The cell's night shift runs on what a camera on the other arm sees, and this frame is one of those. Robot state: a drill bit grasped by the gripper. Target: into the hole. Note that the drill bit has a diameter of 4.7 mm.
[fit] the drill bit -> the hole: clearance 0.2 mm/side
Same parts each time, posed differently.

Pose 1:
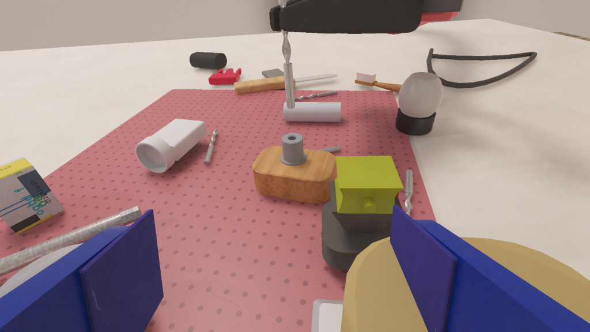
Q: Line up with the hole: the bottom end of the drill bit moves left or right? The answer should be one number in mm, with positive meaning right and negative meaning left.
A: -0.5

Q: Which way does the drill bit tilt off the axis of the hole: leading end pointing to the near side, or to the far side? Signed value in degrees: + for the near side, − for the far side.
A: 4

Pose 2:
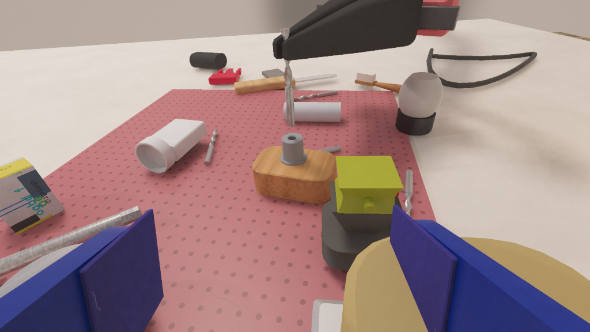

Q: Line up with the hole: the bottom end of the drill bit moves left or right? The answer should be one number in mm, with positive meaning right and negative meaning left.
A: 0.0

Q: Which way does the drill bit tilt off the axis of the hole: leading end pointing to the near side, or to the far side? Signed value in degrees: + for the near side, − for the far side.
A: 0

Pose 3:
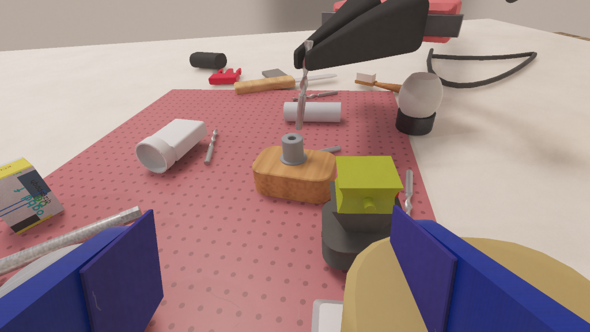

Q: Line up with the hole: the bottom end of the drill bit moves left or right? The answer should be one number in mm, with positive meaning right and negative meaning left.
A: -4.4

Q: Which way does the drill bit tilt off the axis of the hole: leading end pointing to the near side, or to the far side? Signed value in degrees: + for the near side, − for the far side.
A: -6

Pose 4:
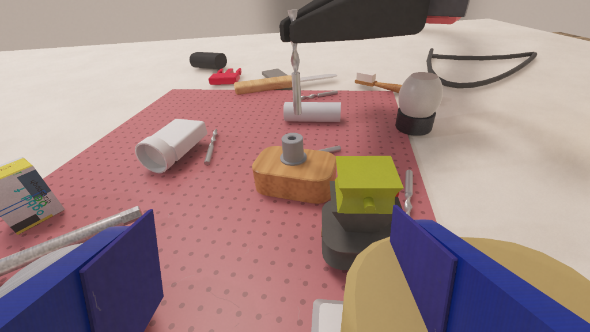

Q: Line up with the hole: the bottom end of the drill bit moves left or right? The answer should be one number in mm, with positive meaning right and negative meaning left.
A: -4.3

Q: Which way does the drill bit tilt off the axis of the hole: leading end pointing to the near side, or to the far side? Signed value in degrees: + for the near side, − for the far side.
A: 0

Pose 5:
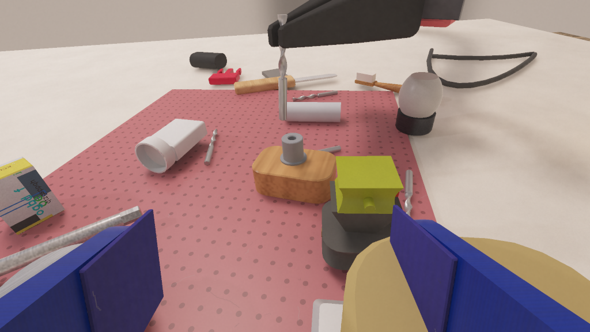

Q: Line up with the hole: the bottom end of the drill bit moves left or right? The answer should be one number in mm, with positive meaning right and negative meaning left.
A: 4.8

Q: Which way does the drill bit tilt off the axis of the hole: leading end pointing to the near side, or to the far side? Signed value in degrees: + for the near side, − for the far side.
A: -1

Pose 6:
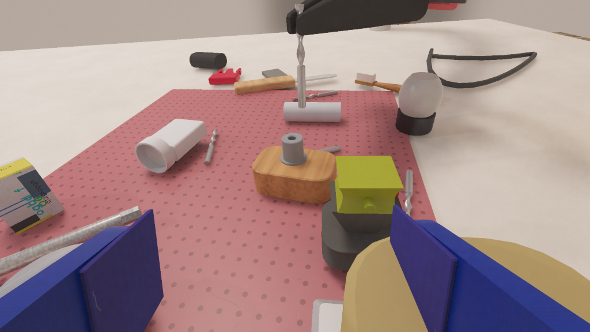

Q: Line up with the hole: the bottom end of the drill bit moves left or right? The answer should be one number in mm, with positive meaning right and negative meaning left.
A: -7.1

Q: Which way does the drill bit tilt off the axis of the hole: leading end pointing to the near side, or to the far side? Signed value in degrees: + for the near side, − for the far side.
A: 4

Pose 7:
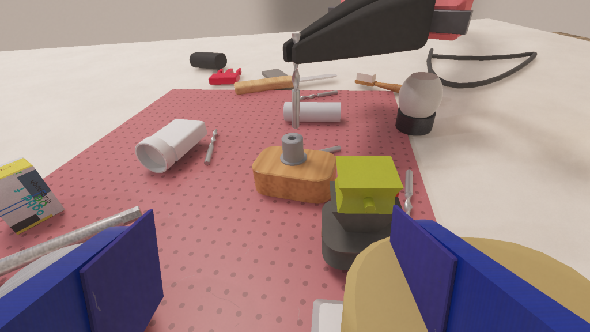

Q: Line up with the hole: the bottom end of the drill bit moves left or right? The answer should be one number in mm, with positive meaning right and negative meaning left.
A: -2.5

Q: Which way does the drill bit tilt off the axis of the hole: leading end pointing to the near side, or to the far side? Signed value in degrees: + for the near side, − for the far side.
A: -1

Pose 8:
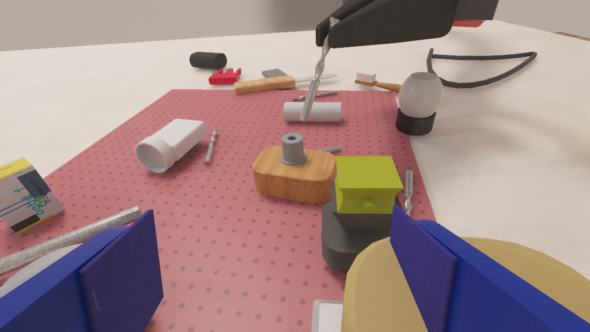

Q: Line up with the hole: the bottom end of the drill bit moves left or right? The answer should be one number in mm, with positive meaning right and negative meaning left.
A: -7.2

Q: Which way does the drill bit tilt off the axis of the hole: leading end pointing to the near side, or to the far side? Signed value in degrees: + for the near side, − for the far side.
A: 4
